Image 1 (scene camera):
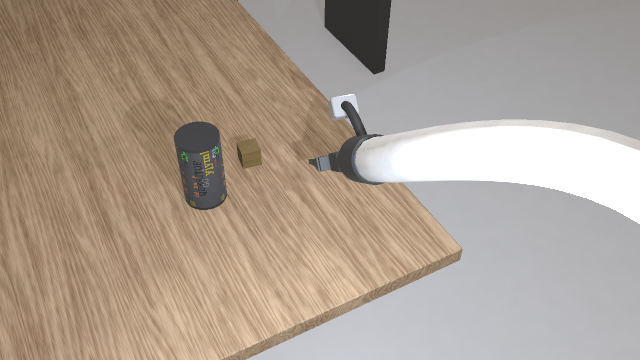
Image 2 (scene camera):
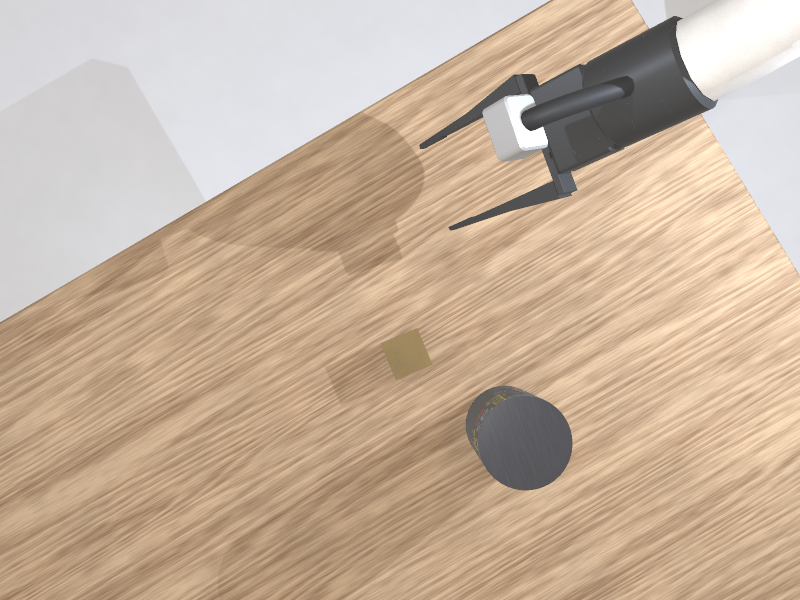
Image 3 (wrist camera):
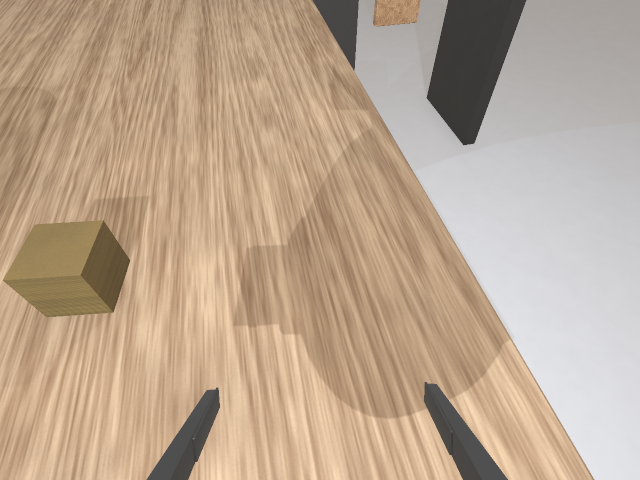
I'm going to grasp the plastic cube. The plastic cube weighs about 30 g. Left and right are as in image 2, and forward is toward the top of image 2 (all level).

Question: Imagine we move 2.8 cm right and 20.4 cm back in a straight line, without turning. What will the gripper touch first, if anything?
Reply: The can
